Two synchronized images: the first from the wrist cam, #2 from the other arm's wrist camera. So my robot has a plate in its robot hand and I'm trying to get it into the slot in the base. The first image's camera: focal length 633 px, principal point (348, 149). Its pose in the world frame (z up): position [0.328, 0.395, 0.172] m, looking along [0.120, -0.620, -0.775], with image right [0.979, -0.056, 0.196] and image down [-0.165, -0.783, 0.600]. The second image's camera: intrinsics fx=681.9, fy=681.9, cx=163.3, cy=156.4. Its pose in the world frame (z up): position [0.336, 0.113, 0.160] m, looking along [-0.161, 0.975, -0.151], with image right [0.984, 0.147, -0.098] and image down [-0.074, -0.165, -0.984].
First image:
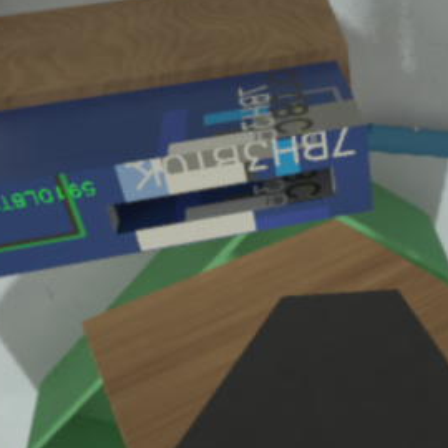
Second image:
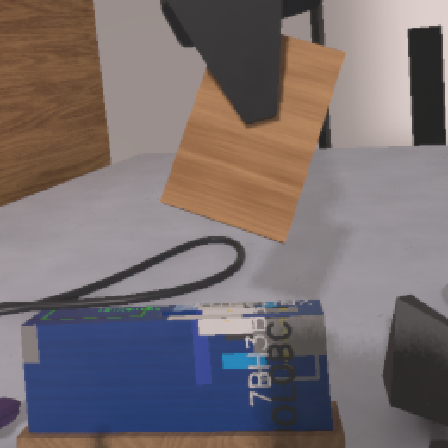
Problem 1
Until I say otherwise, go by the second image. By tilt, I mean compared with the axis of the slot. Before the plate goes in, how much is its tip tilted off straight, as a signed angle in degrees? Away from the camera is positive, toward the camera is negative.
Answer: -10°
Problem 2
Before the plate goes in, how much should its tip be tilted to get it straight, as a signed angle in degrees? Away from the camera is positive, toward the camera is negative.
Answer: +10°
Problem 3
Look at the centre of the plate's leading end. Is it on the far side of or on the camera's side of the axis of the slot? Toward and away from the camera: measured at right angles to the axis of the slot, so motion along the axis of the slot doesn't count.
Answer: far side
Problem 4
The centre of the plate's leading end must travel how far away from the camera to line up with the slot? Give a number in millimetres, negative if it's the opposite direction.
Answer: -3.6
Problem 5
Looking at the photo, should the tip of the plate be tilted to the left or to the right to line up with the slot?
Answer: To the right.
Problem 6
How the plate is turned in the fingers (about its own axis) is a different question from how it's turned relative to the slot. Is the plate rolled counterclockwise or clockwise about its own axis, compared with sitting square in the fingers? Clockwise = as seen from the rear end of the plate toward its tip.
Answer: clockwise
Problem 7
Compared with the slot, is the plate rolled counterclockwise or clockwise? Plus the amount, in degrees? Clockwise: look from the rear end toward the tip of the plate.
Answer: 0 degrees
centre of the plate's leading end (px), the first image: (223, 278)
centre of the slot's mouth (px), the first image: (224, 200)
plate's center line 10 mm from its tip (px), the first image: (248, 305)
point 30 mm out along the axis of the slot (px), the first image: (228, 309)
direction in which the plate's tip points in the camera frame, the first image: [-0.51, -0.20, 0.83]
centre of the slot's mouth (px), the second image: (227, 311)
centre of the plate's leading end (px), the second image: (221, 222)
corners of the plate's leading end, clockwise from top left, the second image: (160, 201), (285, 243), (284, 244), (162, 203)
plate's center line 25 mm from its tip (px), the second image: (246, 148)
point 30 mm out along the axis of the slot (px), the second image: (220, 214)
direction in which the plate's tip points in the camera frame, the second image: [-0.33, 0.94, -0.13]
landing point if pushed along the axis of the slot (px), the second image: (228, 308)
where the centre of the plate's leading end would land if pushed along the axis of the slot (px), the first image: (221, 184)
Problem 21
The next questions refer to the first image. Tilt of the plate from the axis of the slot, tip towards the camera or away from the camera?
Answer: away
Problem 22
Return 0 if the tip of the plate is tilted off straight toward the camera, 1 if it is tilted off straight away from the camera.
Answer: 1
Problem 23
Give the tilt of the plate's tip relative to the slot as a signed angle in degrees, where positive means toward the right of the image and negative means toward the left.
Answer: -19°
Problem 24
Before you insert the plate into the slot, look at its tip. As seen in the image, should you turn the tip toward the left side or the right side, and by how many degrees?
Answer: The right side, 19 degrees
